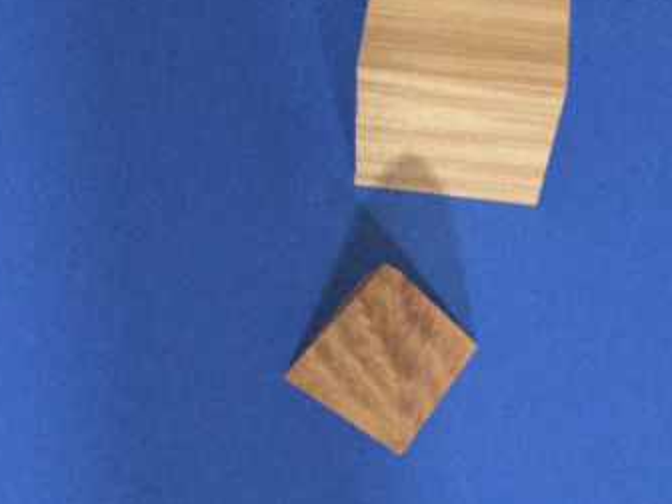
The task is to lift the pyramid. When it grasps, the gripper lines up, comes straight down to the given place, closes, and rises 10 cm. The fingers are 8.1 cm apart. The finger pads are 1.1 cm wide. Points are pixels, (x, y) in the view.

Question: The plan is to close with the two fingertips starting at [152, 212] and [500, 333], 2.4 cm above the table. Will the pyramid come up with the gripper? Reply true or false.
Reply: true
